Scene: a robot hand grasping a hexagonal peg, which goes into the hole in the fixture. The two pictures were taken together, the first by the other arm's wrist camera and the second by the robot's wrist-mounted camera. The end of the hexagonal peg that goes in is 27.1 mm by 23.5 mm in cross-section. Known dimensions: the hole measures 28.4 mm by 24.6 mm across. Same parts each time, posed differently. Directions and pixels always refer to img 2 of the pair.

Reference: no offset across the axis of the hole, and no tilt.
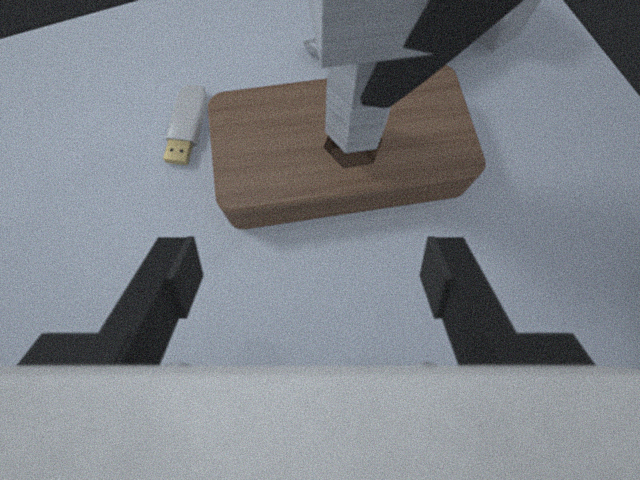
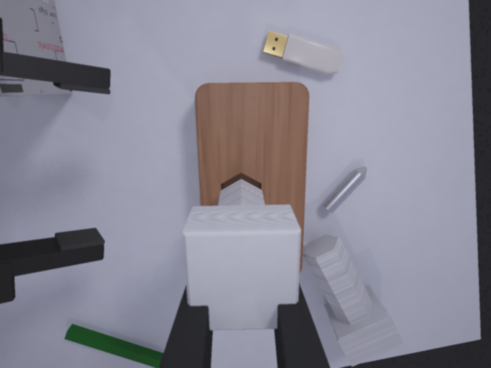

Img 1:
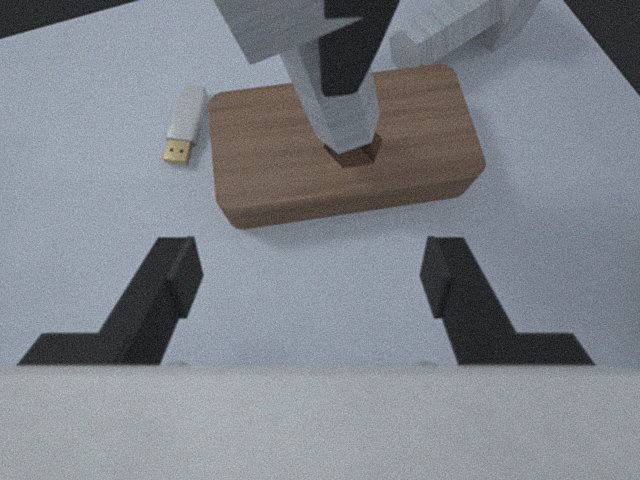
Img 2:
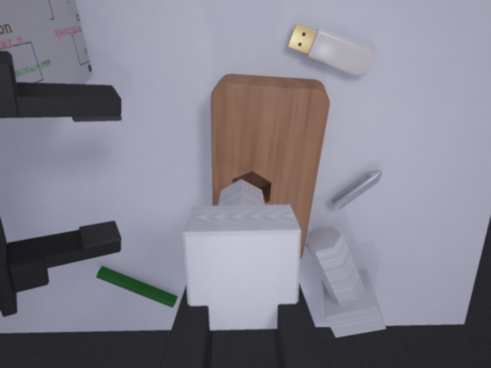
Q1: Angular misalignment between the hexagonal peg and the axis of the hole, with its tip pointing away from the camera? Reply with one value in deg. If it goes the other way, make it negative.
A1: 16
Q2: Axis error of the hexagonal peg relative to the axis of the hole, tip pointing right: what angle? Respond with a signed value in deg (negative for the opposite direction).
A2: -5
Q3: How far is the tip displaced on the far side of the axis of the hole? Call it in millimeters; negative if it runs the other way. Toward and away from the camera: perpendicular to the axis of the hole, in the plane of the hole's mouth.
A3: -4
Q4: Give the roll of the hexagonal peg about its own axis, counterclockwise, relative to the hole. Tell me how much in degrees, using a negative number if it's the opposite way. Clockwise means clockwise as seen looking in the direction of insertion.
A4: 4

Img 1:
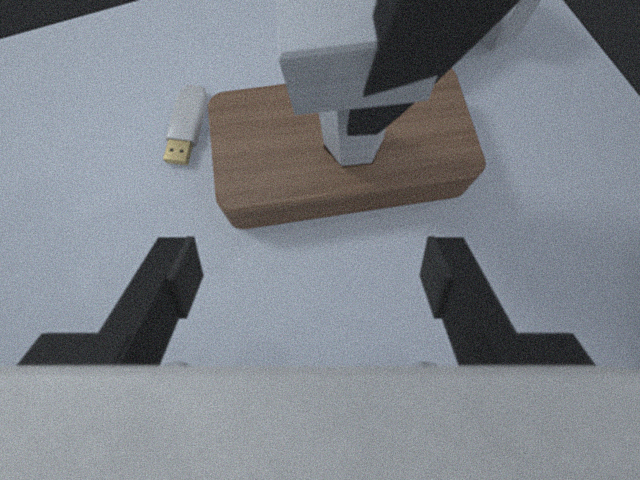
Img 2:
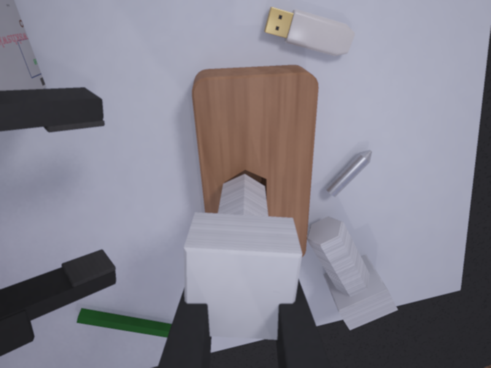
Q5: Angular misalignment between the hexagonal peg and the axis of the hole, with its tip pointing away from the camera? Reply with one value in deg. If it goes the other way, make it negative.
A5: 7
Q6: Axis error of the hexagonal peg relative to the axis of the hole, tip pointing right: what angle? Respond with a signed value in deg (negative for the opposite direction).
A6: 5
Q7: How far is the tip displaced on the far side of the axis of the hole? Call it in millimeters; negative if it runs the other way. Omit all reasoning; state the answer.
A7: -1
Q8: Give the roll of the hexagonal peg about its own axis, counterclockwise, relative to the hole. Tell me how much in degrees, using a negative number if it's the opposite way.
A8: -6
